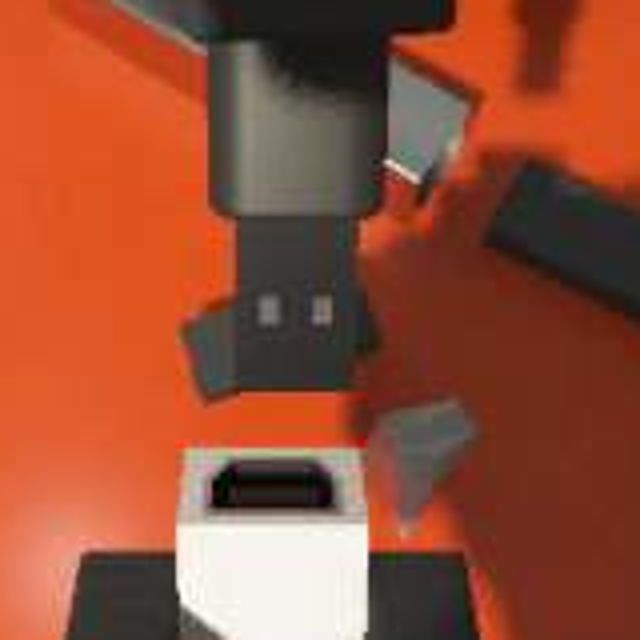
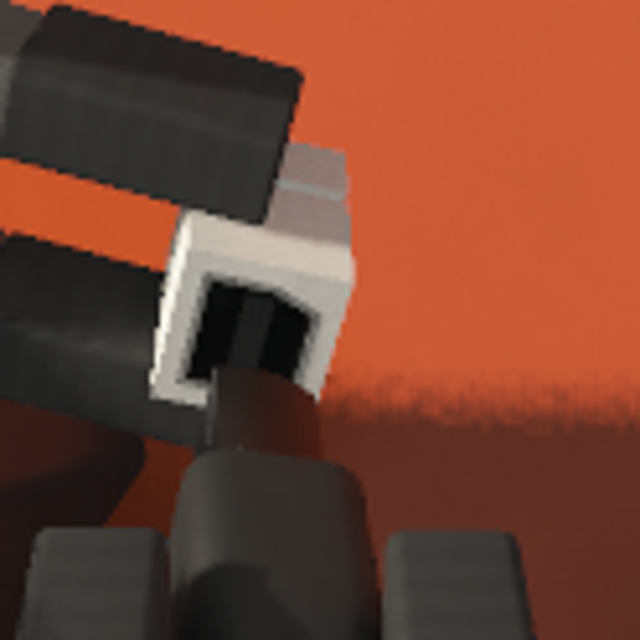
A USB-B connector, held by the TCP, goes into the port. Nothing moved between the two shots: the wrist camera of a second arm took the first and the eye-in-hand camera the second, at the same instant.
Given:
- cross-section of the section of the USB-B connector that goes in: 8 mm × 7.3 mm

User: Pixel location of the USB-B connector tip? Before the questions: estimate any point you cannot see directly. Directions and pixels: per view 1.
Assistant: (292, 375)

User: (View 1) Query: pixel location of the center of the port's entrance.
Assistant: (272, 485)

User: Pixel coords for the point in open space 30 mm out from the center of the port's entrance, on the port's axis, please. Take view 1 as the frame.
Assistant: (272, 55)

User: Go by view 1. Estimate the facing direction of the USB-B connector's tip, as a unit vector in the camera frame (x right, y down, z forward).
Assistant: [-0.01, 0.93, 0.36]

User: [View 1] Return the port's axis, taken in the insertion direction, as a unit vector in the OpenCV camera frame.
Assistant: [0.00, 0.91, 0.42]

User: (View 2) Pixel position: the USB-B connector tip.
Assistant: (254, 417)

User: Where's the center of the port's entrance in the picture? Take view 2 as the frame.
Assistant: (250, 340)

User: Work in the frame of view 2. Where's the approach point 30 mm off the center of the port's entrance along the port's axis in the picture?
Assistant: (241, 594)

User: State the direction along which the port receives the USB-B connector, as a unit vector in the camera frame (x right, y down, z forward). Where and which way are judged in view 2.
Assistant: [0.00, -0.55, 0.83]

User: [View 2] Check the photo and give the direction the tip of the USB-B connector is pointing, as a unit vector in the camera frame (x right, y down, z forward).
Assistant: [-0.06, -0.57, 0.82]

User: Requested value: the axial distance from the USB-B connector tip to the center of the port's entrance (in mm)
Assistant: 8.1 mm

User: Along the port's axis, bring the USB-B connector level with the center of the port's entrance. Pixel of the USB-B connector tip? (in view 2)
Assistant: (256, 358)

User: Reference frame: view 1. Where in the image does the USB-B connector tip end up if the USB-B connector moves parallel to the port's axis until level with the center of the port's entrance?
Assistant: (291, 480)

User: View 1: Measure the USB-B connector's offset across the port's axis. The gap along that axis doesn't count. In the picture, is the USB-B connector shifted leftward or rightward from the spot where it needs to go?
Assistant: It's shifted rightward.

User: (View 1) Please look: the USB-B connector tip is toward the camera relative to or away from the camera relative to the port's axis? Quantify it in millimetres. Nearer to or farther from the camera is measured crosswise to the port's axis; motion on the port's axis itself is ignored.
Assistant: Away, 0.8 mm

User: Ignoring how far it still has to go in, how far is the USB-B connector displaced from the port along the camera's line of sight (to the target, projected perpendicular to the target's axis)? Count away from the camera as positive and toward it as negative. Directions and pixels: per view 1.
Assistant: +0.8 mm

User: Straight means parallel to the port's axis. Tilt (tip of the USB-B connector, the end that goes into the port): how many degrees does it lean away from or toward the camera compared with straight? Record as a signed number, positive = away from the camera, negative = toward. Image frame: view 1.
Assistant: -4.0°

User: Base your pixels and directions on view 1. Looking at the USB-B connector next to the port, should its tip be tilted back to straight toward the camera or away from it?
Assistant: Its tip should be tilted back away from the camera.
